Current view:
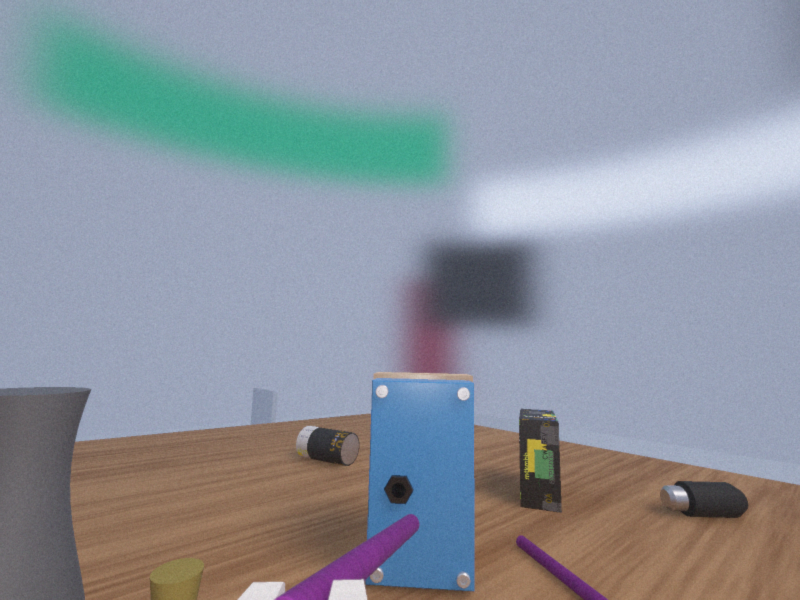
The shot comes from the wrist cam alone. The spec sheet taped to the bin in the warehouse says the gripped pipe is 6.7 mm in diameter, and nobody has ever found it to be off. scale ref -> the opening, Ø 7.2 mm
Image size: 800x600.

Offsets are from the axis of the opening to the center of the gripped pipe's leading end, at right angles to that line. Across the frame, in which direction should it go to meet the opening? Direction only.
left
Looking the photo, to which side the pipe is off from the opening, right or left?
Right
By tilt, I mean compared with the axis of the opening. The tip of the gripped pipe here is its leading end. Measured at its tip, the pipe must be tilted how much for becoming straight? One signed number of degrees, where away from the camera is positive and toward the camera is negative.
-13°
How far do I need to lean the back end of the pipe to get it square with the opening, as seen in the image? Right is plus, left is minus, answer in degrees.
11°
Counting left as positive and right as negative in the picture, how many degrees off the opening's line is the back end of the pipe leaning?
11°
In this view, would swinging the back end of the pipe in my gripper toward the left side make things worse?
Yes
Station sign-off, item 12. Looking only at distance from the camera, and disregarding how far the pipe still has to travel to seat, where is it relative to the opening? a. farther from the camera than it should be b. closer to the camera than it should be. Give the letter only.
b
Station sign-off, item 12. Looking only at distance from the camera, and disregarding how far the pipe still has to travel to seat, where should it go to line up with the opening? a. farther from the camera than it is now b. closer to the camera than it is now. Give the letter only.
a
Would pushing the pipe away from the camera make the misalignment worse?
No
